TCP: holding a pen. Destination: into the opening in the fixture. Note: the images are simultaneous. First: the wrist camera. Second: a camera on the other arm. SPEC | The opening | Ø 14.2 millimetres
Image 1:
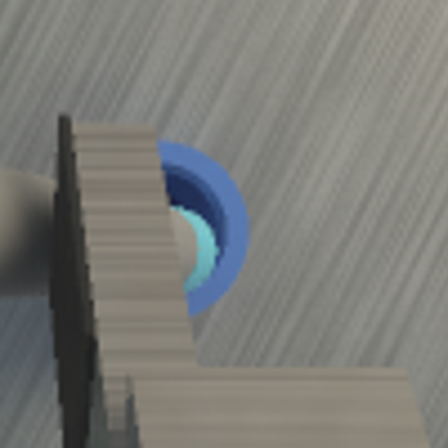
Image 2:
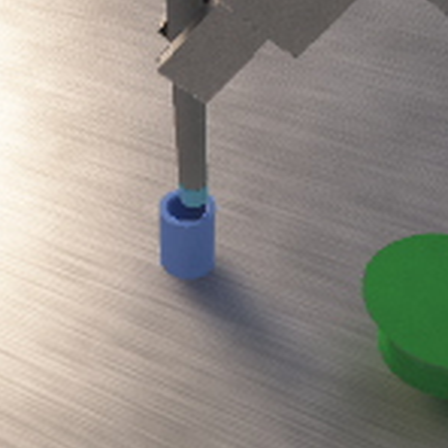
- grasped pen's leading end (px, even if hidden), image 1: (174, 251)
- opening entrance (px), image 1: (158, 231)
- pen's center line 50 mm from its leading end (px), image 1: (74, 240)
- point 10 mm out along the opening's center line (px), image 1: (170, 231)
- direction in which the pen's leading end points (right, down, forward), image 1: [0.32, 0.06, 0.95]
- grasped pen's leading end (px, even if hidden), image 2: (193, 197)
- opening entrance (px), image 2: (187, 206)
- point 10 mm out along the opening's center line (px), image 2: (187, 186)
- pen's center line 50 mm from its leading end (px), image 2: (189, 117)
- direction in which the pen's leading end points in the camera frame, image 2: [0.03, 0.51, 0.86]
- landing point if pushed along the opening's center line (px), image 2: (193, 204)
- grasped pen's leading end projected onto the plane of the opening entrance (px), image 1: (169, 251)
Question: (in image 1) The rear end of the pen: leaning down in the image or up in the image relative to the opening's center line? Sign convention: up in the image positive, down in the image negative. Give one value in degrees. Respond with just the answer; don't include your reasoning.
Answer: 1.4
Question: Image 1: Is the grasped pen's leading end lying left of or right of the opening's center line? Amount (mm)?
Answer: right, 1.3 mm
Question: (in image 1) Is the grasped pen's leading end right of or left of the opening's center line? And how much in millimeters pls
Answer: right, 1.3 mm
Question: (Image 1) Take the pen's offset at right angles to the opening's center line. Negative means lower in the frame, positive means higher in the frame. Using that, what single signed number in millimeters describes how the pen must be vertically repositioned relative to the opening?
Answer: +2.4 mm
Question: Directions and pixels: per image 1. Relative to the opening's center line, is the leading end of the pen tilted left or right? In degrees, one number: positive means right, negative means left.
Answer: 18.4
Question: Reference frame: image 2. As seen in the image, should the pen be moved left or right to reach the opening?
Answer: Left
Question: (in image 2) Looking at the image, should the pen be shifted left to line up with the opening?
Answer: Yes
